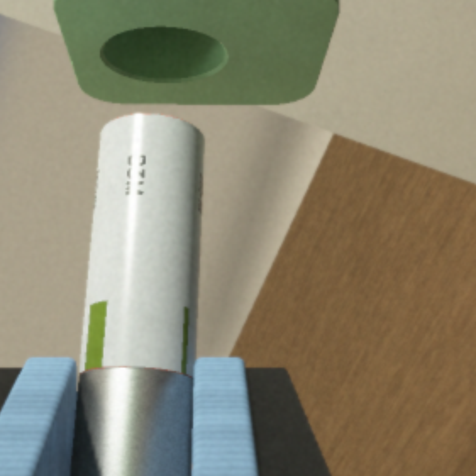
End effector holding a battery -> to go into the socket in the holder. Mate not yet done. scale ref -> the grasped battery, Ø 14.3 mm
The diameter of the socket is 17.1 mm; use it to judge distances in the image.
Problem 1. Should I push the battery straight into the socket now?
Not yet. Swing the battery's tail end 2° right and 6° away from the camera, pivoting on its tip. Move the battery 1.3 mm right and 1.2 mm toward the camera. Then push it straight in.

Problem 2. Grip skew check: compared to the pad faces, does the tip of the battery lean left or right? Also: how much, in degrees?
right, 2°

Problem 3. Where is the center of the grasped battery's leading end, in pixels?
(153, 136)

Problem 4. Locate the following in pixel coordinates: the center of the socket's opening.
(164, 56)

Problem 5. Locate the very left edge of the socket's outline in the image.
(103, 54)

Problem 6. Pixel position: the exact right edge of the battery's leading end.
(204, 139)

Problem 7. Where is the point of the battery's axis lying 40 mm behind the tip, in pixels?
(133, 432)

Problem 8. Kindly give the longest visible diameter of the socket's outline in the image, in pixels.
122 px

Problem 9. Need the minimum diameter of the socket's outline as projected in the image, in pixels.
53 px

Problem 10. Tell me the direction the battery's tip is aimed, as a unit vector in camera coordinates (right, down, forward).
[0.03, -0.93, 0.37]

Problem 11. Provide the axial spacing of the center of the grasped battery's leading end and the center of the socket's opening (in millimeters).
11.4 mm

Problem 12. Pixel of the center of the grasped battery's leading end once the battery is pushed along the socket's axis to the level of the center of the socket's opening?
(154, 60)

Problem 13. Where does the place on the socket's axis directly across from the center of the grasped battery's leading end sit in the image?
(163, 133)

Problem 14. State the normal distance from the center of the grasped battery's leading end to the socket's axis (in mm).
1.8 mm
